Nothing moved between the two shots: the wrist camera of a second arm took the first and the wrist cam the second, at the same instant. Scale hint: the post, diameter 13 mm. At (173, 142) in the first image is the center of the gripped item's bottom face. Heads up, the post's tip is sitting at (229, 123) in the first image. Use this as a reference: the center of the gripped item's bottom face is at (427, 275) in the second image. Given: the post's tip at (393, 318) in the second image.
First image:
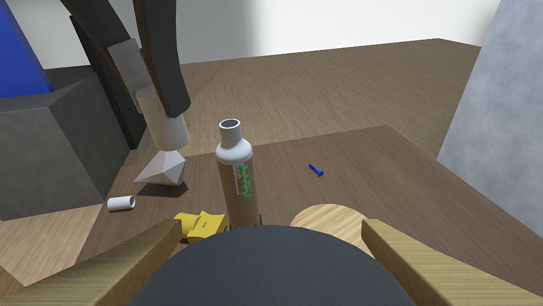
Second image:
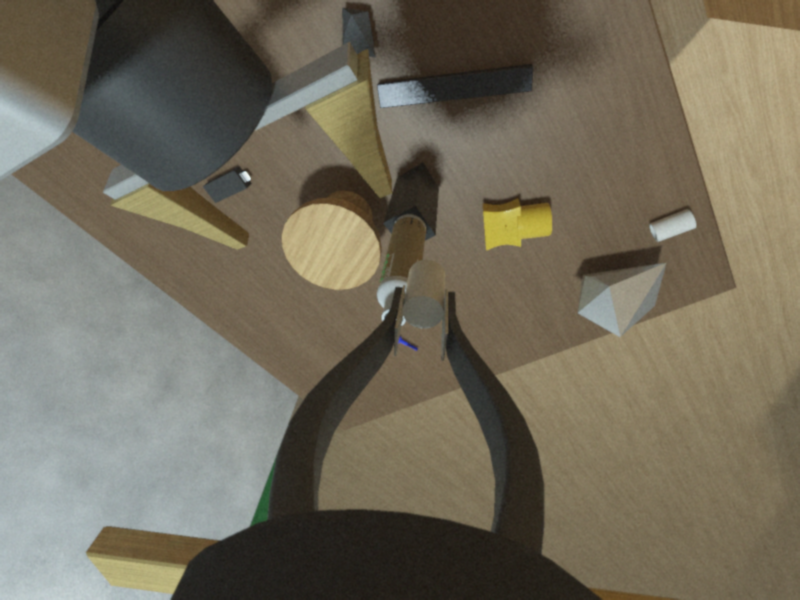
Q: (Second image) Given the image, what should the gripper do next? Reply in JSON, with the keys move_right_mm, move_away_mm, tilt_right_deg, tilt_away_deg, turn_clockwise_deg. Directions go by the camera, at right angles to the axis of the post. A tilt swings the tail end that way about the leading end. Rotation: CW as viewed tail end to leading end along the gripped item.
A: {"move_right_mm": -13.8, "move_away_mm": 31.9, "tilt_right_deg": 1, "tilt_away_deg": 2, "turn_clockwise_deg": 0}
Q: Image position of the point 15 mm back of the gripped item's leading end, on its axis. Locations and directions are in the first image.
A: (164, 117)
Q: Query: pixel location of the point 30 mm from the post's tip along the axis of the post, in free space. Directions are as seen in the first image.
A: (221, 74)
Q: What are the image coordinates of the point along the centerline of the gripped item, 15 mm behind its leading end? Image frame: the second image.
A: (425, 292)
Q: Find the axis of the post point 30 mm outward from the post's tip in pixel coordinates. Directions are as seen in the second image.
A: (386, 360)
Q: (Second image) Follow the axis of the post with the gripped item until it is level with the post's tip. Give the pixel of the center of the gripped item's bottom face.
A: (427, 274)
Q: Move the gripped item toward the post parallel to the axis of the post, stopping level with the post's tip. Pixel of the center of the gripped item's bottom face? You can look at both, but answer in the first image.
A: (173, 143)
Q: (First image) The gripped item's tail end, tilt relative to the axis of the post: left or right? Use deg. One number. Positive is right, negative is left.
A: -1
